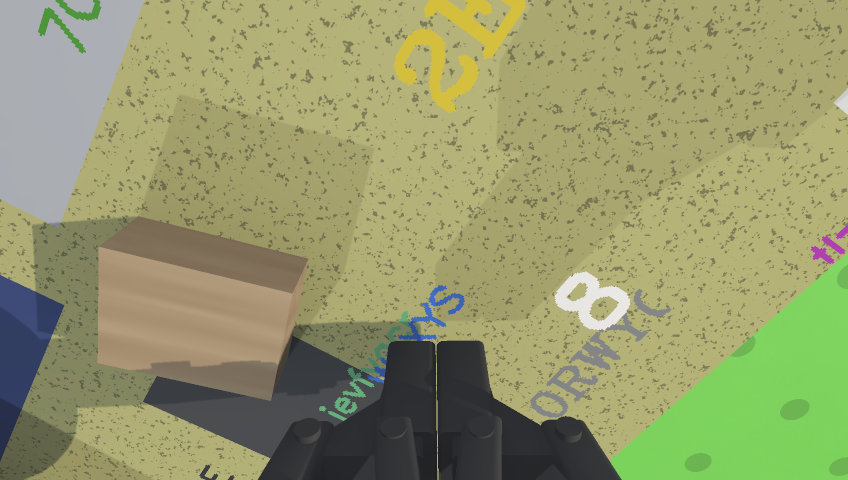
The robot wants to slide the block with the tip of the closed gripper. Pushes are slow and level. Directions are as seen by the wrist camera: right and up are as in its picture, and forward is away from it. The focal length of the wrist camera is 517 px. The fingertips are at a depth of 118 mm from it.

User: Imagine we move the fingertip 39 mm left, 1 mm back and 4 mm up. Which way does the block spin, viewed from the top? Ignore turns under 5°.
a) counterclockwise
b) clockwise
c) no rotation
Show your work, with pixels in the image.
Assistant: The push goes from (436, 368) to (264, 351).
In the image, it goes mostly left.
The center of mass is at (205, 309). Projected to the push's height, it's at (202, 313).
The push's line passes below the center of mass.
Pushing left, below the center of mass, turns it clockwise.
Answer: b

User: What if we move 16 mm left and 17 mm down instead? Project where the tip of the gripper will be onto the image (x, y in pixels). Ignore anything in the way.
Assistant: (366, 442)

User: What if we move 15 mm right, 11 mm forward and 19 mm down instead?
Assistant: (495, 431)
